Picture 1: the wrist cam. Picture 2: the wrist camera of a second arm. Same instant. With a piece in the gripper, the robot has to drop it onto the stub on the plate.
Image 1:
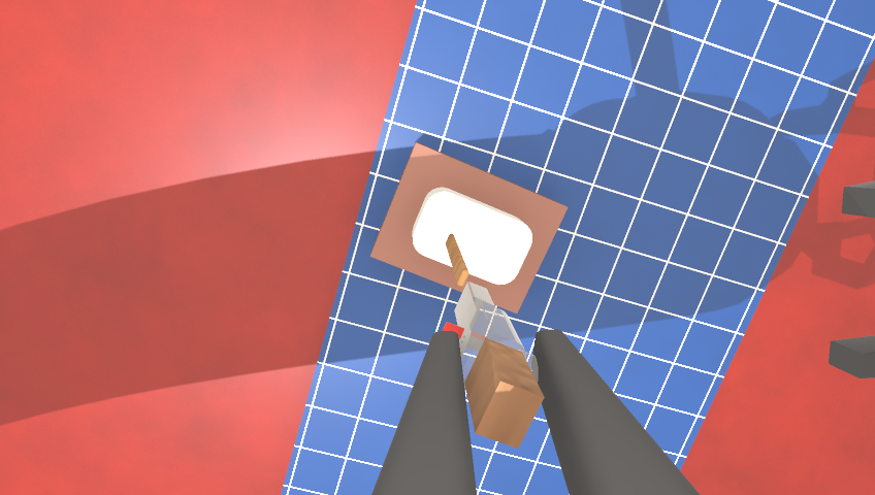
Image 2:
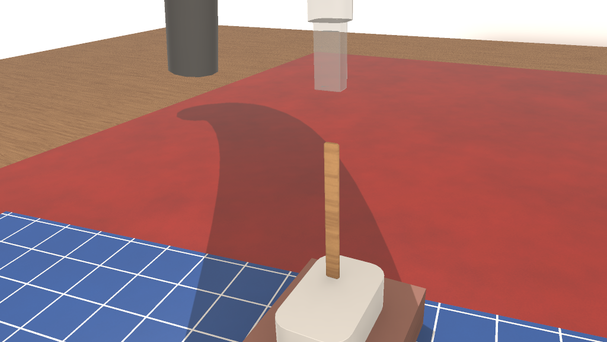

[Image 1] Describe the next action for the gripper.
It's lined up and straight, so slide it straight on.
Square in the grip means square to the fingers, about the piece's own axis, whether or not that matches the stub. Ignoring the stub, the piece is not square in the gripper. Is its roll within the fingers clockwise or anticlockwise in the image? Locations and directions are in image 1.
Clockwise
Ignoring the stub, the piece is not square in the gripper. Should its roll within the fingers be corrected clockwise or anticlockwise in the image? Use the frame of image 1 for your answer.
Anticlockwise
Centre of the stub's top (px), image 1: (463, 279)
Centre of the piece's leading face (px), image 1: (470, 299)
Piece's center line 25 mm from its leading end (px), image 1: (481, 332)
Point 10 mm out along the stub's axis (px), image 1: (466, 288)
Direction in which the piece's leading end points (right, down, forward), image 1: [-0.03, -0.23, 0.97]
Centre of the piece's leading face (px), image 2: (330, 88)
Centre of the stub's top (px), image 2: (331, 143)
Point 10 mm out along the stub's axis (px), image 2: (331, 117)
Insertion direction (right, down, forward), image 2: [0.03, 0.91, 0.42]
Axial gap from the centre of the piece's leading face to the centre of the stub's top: 20.7 mm
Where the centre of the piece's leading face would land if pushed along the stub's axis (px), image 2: (331, 143)
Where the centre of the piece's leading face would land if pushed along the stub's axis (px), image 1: (463, 279)
